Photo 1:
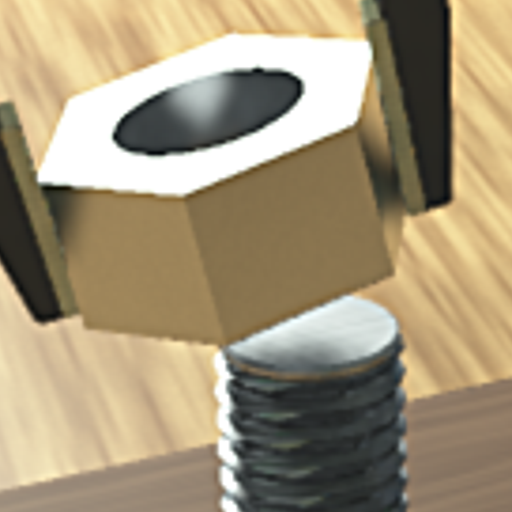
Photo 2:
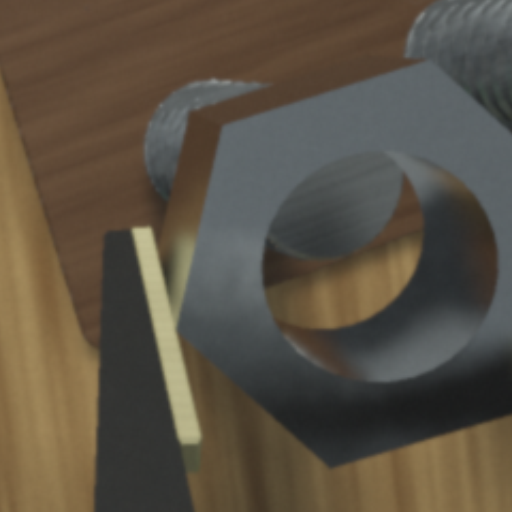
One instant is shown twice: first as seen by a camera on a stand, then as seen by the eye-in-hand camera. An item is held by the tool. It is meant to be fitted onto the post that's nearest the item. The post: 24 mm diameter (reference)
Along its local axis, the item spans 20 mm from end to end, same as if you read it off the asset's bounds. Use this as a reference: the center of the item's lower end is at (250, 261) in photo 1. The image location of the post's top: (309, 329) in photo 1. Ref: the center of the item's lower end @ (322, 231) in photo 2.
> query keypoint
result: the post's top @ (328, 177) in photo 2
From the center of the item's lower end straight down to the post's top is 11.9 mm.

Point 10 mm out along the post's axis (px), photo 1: (306, 255)
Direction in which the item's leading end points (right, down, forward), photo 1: [0.24, 0.90, 0.38]
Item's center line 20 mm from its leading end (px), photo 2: (378, 266)
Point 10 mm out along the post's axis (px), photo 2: (368, 187)
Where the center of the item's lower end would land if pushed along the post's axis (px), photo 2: (277, 216)
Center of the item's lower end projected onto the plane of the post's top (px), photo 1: (254, 350)
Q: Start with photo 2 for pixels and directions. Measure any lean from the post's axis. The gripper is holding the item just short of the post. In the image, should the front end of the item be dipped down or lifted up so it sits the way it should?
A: down
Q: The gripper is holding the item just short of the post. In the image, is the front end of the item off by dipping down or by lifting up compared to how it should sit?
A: up
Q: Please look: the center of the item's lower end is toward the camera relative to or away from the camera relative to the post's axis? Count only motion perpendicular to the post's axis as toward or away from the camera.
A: Toward
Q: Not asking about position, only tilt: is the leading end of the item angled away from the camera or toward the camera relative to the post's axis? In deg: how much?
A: Away, 12°
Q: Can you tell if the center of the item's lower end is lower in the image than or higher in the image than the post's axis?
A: Lower
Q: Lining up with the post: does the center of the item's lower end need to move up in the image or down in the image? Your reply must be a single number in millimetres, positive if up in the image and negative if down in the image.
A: 7
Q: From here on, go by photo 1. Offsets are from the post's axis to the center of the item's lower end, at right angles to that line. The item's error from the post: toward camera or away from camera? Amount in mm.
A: Toward camera, 6 mm.
